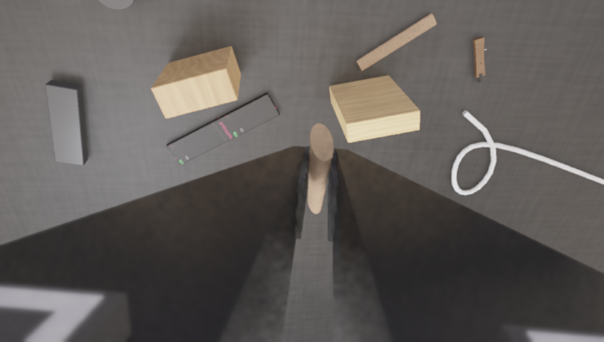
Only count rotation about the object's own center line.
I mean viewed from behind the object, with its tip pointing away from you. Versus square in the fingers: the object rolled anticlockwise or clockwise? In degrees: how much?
Anticlockwise, 15°
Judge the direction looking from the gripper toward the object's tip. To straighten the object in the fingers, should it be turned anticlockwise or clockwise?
Clockwise
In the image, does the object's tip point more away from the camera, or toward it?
Away
